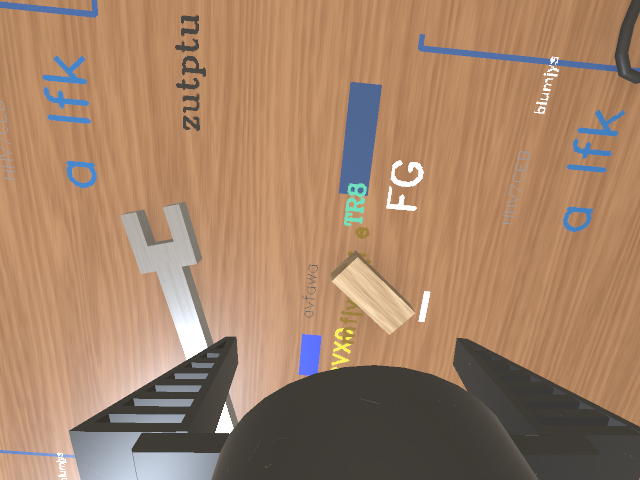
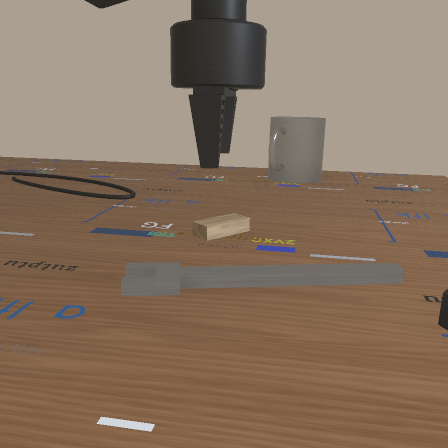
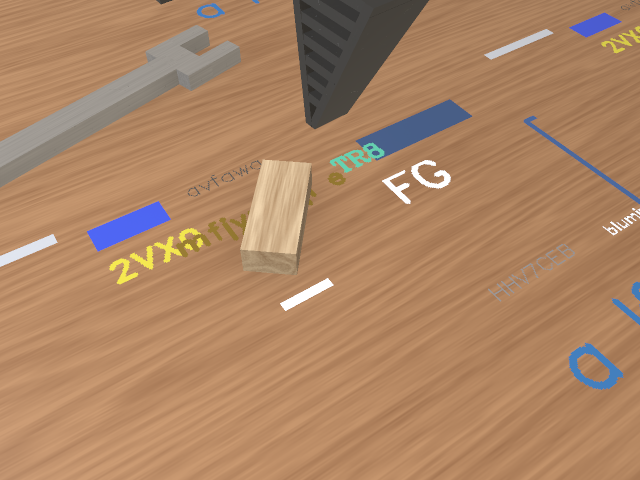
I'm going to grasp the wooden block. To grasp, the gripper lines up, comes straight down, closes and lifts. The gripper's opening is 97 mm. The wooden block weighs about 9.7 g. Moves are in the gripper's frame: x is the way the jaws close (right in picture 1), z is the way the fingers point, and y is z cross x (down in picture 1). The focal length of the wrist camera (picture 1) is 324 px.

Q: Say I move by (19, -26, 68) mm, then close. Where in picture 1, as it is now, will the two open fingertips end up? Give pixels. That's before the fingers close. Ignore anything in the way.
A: (292, 248) and (446, 250)

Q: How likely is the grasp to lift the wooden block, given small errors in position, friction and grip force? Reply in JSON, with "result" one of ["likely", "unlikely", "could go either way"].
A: {"result": "unlikely"}

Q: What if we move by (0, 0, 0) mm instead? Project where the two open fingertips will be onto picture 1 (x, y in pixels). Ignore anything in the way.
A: (237, 349) and (454, 351)

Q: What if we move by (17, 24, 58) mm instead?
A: (288, 328) and (440, 329)

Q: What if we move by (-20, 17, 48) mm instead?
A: (225, 326) and (386, 327)

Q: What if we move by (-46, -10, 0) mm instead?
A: (130, 329) and (352, 331)
